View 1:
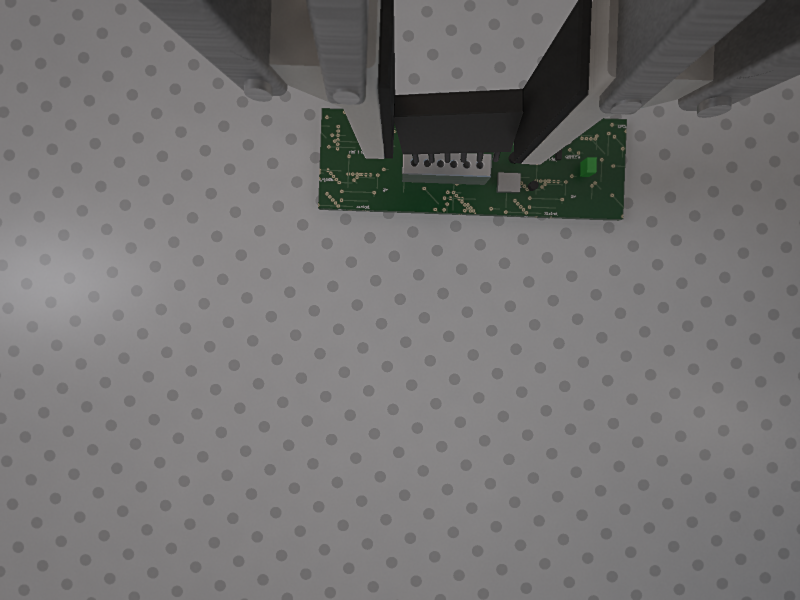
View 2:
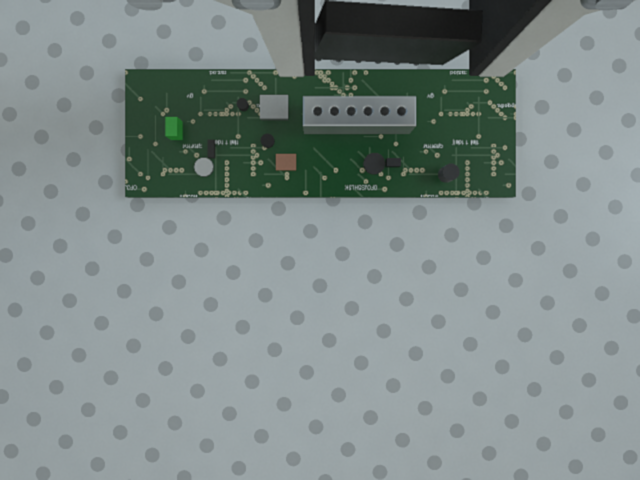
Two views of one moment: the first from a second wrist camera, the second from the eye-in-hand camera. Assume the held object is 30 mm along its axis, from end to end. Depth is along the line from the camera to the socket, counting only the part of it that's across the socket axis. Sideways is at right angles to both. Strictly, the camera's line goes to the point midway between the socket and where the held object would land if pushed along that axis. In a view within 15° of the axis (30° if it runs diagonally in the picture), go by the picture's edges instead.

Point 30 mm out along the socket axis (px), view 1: (460, 130)
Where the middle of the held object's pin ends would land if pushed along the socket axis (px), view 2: (360, 88)
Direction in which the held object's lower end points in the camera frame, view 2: [-0.14, -0.13, 0.98]
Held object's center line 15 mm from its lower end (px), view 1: (456, 135)
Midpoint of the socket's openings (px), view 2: (359, 110)
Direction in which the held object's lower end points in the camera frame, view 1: [0.14, 0.13, 0.98]
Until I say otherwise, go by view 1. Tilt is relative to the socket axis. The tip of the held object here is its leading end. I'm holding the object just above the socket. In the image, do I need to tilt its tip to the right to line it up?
No
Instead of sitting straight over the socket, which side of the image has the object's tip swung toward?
Right
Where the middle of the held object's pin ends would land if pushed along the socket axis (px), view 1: (446, 181)
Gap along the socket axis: 23.3 mm
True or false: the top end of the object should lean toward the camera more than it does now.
True
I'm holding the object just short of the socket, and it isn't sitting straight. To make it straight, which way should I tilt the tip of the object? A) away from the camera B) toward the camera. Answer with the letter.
A
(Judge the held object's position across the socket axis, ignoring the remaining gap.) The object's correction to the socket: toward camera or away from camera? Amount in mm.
Away from camera, 6.3 mm.
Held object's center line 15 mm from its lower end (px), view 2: (384, 43)
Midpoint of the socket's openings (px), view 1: (447, 163)
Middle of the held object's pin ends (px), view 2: (368, 59)
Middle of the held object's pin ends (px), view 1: (455, 160)
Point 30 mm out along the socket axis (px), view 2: (370, 76)
